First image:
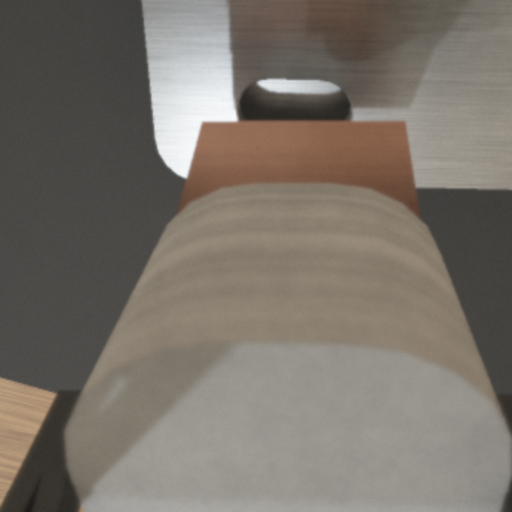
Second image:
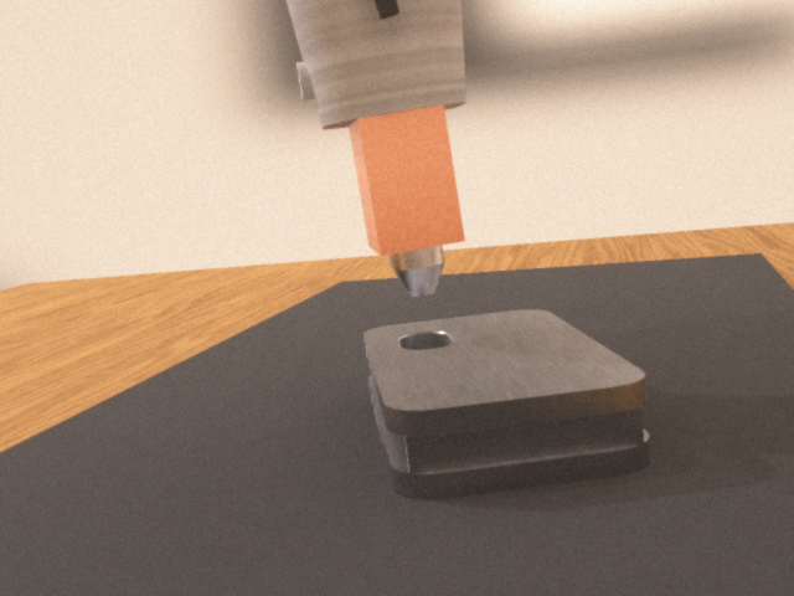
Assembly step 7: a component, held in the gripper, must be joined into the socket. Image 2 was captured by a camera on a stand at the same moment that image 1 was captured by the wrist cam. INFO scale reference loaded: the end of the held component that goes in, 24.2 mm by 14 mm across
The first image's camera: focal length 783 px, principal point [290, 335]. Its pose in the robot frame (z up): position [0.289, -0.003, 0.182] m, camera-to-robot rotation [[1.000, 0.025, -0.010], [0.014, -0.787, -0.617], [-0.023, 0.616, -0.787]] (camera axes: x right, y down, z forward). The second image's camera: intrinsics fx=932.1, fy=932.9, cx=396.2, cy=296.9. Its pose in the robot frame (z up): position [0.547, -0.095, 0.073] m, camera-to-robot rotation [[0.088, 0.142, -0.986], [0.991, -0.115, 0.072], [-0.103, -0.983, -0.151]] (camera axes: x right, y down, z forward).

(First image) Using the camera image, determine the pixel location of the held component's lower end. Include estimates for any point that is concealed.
[305, 141]
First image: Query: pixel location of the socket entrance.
[294, 113]
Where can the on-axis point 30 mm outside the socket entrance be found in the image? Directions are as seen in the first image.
[291, 177]
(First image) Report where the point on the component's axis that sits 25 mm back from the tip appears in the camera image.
[301, 208]
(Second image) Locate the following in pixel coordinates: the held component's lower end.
[422, 293]
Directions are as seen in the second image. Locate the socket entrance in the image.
[425, 340]
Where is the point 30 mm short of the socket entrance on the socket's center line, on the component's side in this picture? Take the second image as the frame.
[415, 235]
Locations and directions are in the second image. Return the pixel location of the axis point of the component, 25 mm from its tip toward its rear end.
[407, 204]
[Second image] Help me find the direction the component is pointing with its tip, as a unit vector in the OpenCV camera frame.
[0.16, 0.98, 0.14]
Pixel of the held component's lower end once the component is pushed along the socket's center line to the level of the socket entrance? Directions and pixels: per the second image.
[426, 341]
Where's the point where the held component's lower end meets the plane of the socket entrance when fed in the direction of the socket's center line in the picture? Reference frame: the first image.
[305, 113]
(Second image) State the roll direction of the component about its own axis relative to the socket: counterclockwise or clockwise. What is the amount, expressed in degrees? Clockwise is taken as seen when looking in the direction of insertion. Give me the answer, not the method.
counterclockwise, 2°
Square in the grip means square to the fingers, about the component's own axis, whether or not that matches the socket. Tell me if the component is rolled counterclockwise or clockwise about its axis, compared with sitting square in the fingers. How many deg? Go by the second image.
0°
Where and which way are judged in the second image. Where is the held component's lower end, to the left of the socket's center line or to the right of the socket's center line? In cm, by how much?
right, 0.03 cm
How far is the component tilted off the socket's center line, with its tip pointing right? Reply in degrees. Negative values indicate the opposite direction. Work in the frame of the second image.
4
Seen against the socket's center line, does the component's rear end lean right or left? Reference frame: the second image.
left
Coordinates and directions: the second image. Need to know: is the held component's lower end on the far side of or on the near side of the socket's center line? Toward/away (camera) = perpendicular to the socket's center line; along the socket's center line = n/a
near side
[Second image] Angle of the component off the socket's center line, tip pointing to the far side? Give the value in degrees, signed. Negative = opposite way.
0
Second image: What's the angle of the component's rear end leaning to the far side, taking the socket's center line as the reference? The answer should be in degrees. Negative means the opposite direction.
0
